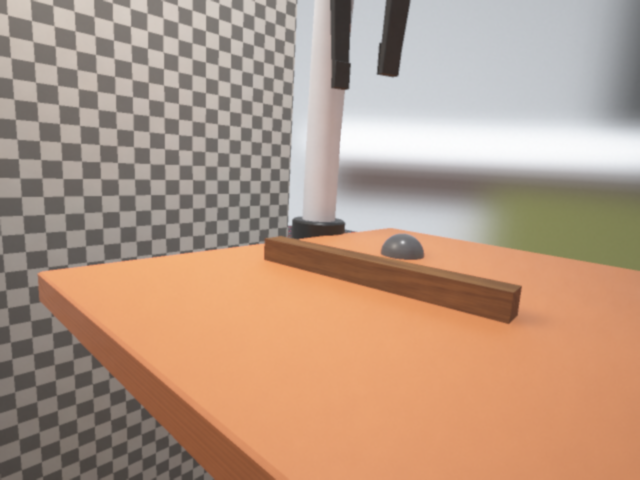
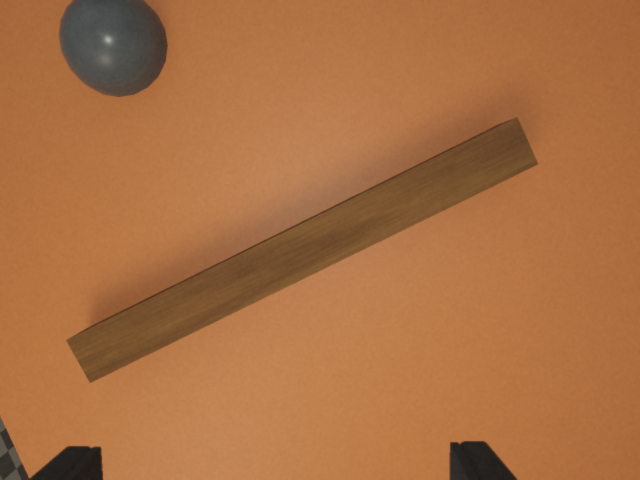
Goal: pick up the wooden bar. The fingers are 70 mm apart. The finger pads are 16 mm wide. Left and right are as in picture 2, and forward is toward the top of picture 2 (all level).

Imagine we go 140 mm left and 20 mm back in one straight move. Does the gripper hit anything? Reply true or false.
false
